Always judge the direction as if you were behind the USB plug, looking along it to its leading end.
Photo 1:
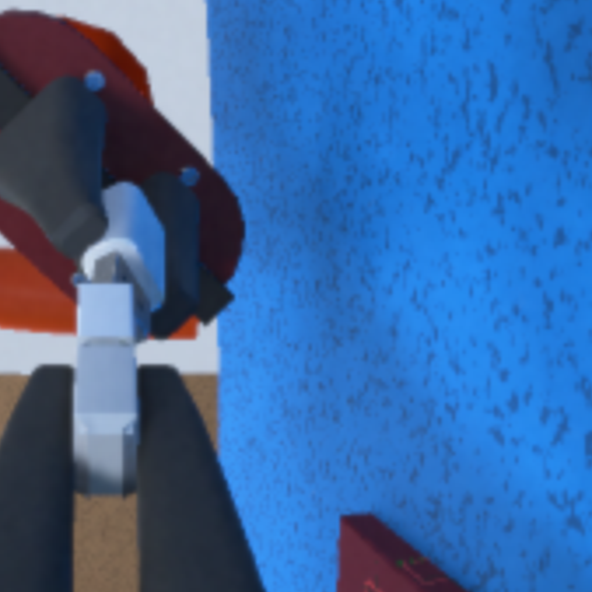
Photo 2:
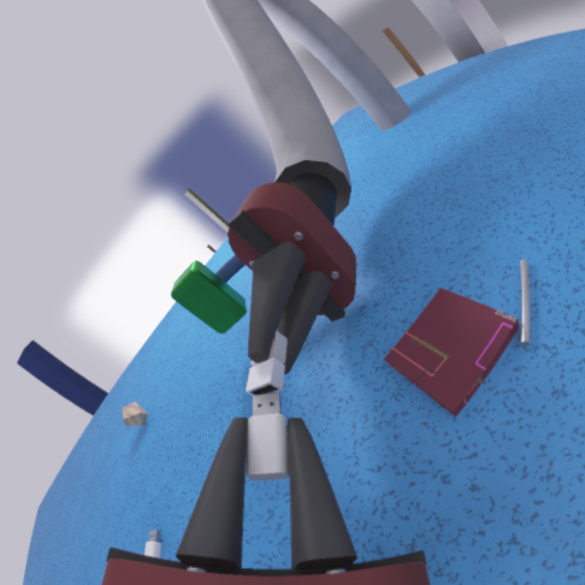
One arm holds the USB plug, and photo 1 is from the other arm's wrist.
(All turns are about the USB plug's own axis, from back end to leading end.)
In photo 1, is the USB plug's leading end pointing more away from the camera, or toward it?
toward
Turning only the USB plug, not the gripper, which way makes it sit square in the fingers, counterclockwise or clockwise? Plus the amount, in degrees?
clockwise, 14 degrees
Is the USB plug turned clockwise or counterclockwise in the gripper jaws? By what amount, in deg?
counterclockwise, 14 degrees
